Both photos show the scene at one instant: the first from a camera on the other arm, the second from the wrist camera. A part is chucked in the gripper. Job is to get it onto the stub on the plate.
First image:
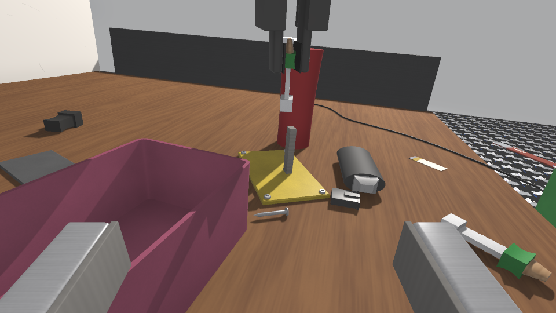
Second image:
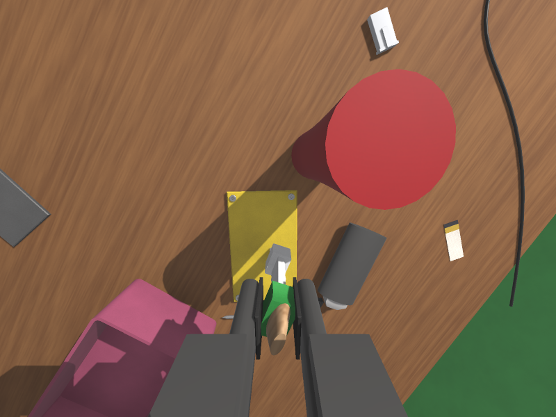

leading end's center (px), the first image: [286, 109]
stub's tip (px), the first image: [291, 127]
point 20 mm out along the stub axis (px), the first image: [293, 107]
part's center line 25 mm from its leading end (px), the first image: [287, 84]
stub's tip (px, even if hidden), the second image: [275, 277]
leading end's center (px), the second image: [277, 255]
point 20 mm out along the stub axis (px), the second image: [277, 293]
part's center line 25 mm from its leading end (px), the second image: [277, 278]
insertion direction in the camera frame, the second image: [-0.07, -0.20, 0.98]
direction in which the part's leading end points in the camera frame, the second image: [0.00, -0.29, 0.96]
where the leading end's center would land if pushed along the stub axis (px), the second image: [276, 248]
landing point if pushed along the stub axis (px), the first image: [285, 120]
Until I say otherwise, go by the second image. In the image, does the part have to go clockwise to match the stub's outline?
No.
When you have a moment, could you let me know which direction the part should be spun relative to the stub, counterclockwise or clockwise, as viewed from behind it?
Counterclockwise
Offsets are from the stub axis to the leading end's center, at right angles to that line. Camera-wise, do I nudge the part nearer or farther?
farther
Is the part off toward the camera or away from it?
toward
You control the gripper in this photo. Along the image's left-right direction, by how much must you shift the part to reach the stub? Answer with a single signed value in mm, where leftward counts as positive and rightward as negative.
+3.5 mm
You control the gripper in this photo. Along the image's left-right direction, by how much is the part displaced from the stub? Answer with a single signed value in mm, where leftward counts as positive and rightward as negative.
-3.5 mm
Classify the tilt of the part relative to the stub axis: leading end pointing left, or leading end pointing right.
right
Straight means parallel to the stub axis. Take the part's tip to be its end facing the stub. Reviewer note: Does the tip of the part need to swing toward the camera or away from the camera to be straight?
The tip needs to swing 5° away from the camera.
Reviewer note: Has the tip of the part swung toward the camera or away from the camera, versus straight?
The tip has swung 5° toward the camera.
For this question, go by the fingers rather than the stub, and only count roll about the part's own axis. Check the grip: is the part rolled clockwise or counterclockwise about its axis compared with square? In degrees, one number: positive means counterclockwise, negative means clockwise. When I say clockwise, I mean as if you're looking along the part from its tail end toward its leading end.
-20
